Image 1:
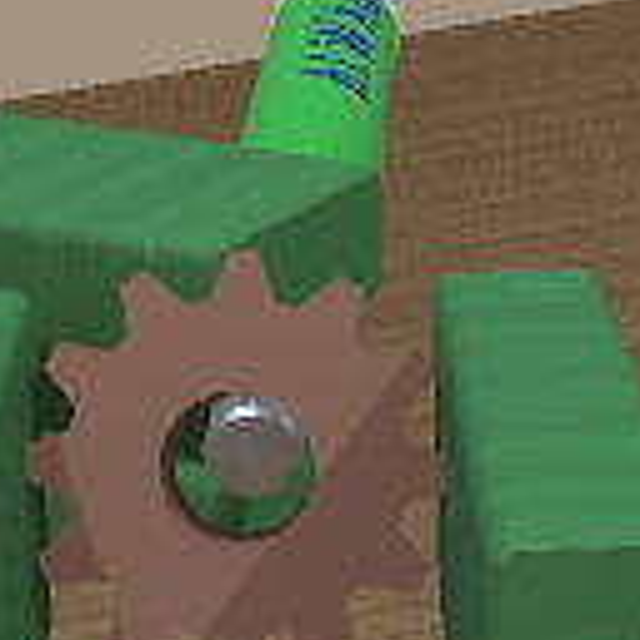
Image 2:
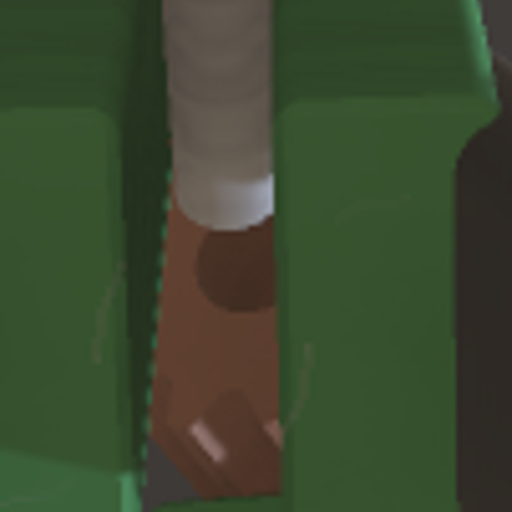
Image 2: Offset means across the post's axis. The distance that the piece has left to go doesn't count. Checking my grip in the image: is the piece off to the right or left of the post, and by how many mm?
Right, 1.5 mm
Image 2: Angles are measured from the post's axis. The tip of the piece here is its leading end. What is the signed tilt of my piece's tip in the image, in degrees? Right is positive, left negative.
-21.7°
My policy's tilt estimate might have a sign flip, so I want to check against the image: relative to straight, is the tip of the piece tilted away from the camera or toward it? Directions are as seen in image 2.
The tip is tilted toward the camera.
